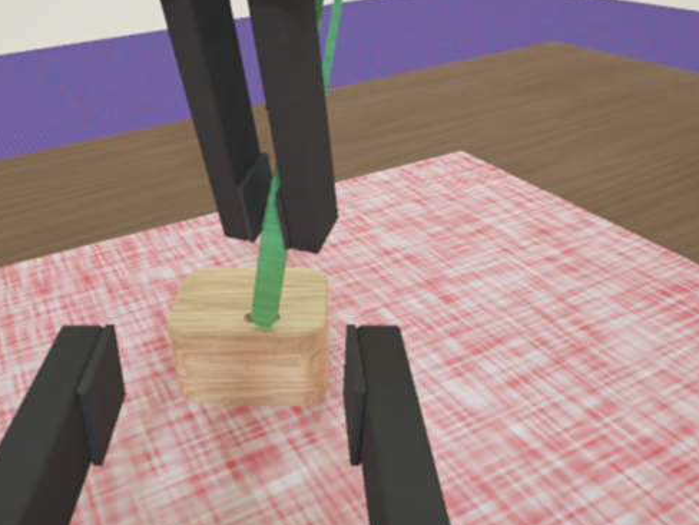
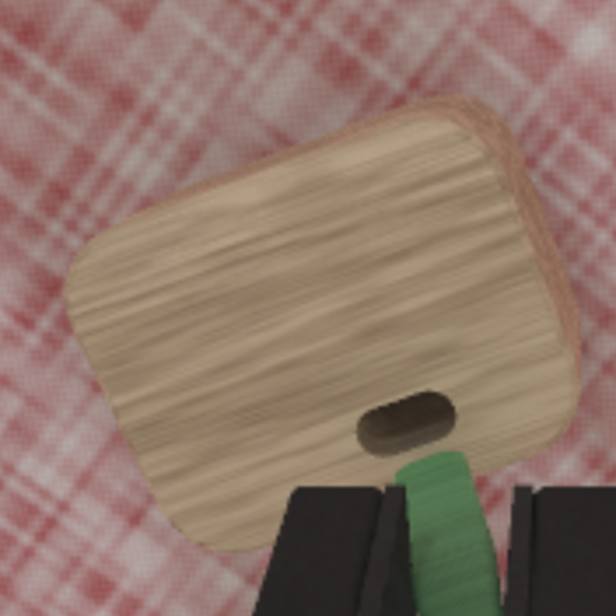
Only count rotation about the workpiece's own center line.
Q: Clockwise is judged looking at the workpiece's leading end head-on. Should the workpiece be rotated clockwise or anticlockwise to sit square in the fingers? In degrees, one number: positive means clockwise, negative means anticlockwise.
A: -18
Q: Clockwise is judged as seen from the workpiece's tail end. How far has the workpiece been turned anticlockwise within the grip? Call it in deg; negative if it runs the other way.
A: +18
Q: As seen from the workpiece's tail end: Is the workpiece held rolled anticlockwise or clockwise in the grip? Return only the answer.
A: anticlockwise
